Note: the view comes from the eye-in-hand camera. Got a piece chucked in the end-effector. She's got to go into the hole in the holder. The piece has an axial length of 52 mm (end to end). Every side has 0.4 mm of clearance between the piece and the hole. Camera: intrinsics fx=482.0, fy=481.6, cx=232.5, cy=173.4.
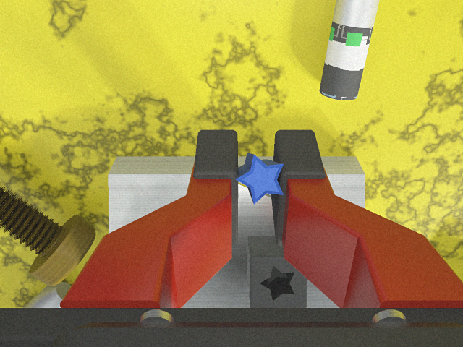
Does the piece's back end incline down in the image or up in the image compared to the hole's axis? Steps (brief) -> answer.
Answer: Tip at [252, 169]
50 mm back along its center line: [261, 179]
If it were straight, that would be at [261, 185]
The difference has a component of 6.3 px up in the image
At about 4.64 px/mm, that's 6.3 / 4.64 = 1.4 mm
Its back end leans asin(1.4 / 50) = 2° that way, so its tip points down in the image
So: up

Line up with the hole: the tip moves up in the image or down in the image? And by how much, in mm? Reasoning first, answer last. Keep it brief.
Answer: Tip at [252, 169], hole at [278, 283]
Gap along the axis ≈ 0.3 mm
Pushed straight in, it lands at [252, 169]
Its miss has a component of 113.8 px up in the image
Scale that way ≈ 3.07 px/mm
Offset = 113.8 / 3.07 = 37.1 mm
So: 37.1 mm down
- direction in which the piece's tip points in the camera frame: [0.00, -0.05, 1.00]
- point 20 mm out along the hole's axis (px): [285, 304]
